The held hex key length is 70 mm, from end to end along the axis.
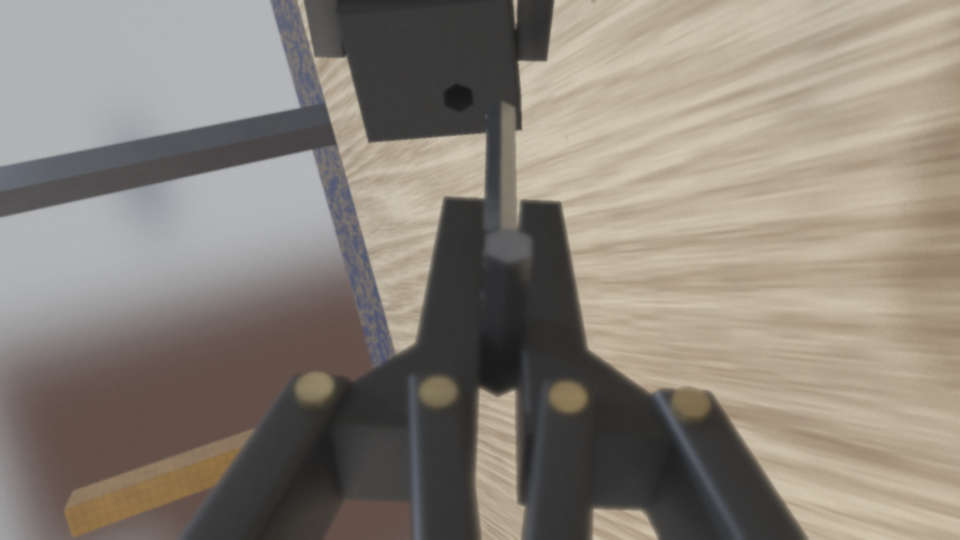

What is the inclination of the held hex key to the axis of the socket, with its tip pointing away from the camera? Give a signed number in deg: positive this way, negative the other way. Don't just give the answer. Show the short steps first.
If it were straight, the held hex key would be seen about 32° from end-on
It's seen about 32° from end-on
Its back end leans 32 - 32 = 0°
Answer: 0
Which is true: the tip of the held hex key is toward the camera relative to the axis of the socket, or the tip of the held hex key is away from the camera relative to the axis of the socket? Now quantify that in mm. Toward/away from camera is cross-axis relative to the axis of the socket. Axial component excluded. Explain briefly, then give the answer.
Tip at [500, 113], socket at [458, 97]
Gap along the axis ≈ 12.5 mm
Pushed straight in, it lands at [500, 82]
Its miss has a component of 17.7 px toward the camera
Scale that way ≈ 4.0 px/mm
Offset = 17.7 / 4.0 = 4.4 mm
Answer: toward, 4.4 mm
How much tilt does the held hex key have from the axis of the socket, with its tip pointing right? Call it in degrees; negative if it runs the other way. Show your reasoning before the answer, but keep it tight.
Tip at [500, 113]
50 mm back along its center line: [499, 282]
If it were straight, that would be at [499, 282]
The difference has a component of 0.0 px right
At about 6.19 px/mm, that's 0.0 / 6.19 = 0.0 mm
Its back end leans asin(0.0 / 50) = 0° that way
Answer: 0
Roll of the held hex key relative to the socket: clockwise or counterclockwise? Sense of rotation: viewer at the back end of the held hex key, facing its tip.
clockwise
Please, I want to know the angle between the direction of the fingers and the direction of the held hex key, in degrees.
0°
